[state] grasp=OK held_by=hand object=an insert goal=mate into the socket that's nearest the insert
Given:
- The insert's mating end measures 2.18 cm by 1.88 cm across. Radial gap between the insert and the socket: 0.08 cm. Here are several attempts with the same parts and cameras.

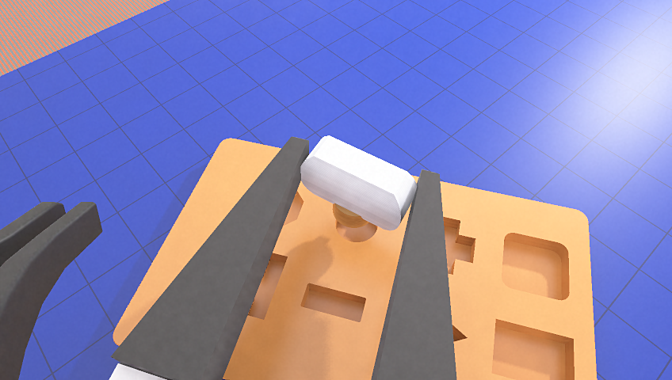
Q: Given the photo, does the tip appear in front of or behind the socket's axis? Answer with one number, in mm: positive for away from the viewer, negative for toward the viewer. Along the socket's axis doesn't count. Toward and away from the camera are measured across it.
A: -0.7
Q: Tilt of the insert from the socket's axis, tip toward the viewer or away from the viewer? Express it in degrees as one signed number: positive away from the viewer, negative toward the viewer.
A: +1
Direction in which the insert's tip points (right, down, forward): [-0.04, 0.55, 0.84]
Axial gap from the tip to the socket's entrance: 12.7 mm

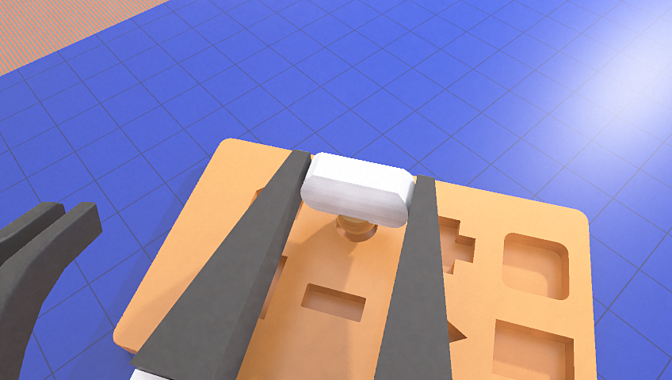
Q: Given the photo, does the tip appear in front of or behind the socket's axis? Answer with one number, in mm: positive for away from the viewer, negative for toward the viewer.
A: +0.1
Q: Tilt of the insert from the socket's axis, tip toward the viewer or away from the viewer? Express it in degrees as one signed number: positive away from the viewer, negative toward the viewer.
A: 0
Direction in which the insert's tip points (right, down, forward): [0.02, 0.57, 0.82]
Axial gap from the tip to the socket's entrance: 5.4 mm

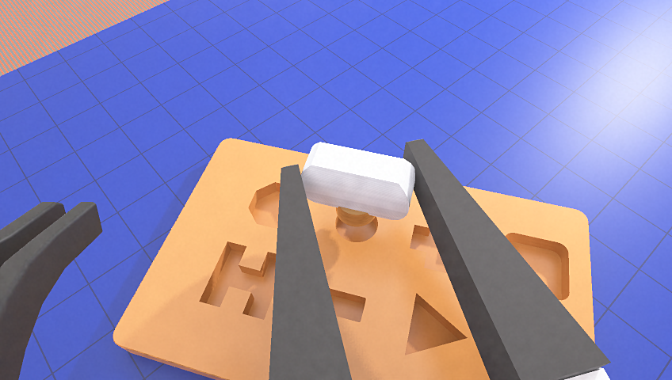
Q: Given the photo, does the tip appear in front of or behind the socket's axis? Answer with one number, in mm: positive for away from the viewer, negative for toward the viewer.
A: +0.6
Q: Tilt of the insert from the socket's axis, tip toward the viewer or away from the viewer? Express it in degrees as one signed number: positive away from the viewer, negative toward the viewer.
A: 0
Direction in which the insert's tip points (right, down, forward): [0.02, 0.56, 0.83]
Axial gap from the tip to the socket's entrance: 11.4 mm

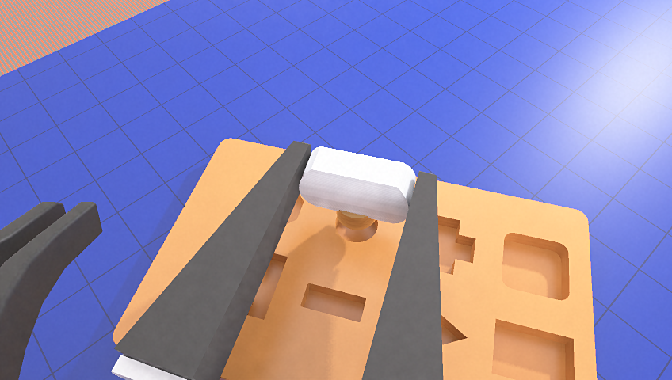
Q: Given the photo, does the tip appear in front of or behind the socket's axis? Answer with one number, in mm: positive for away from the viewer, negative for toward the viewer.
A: 0.0
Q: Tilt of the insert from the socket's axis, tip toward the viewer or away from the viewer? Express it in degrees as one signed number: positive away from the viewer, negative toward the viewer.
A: 0
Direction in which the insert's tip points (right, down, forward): [0.03, 0.56, 0.83]
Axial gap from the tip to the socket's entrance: 9.5 mm

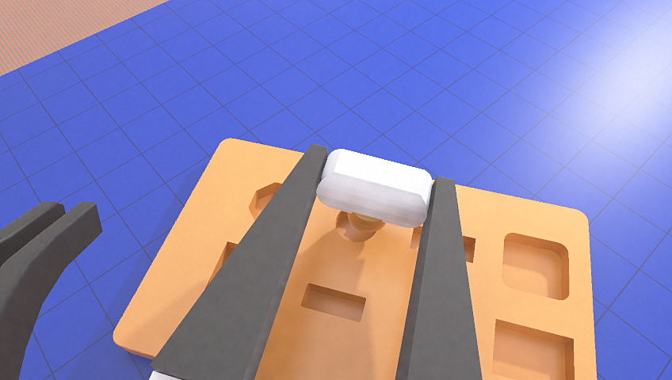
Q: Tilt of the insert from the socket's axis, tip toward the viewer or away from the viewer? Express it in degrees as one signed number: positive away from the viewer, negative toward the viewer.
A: +1
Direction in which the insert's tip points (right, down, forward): [-0.08, 0.54, 0.84]
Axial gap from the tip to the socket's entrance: 7.8 mm

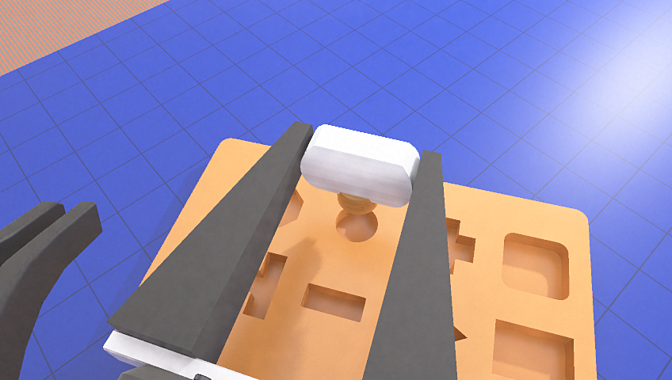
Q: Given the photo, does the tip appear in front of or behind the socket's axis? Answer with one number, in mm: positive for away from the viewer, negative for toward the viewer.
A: +3.1
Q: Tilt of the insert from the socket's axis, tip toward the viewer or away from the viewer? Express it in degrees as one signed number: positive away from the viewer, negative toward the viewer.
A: -3
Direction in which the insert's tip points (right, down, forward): [0.01, 0.60, 0.80]
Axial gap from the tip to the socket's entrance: 17.1 mm

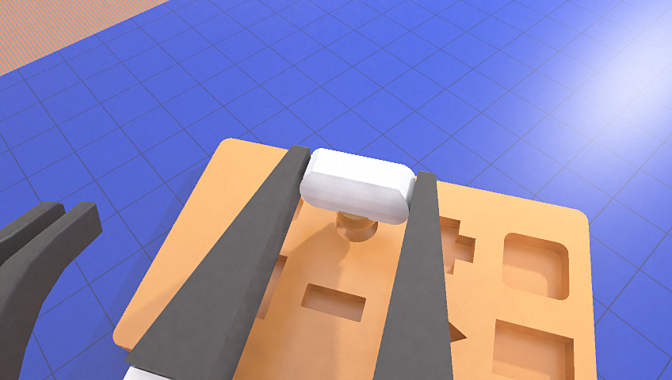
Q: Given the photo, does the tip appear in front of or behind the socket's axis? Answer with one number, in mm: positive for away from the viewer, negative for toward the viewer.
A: 0.0
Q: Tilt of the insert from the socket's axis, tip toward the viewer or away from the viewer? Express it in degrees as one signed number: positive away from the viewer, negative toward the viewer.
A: 0
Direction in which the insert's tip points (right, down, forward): [0.02, 0.56, 0.83]
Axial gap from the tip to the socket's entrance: 8.3 mm

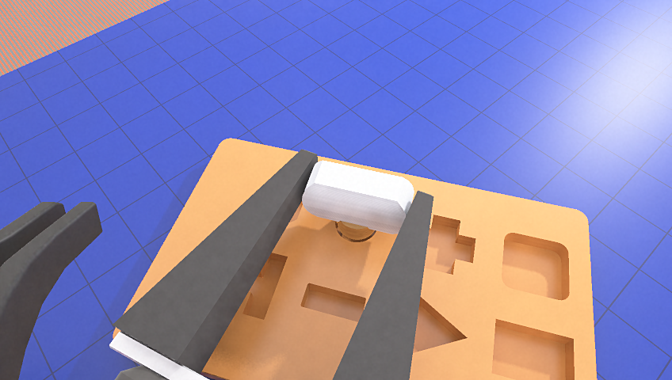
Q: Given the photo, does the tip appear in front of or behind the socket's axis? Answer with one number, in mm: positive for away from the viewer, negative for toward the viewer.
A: 0.0
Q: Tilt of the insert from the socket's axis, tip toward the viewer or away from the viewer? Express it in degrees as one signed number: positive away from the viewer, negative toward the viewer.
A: 0
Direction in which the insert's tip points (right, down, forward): [0.02, 0.56, 0.83]
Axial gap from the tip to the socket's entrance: 0.2 mm
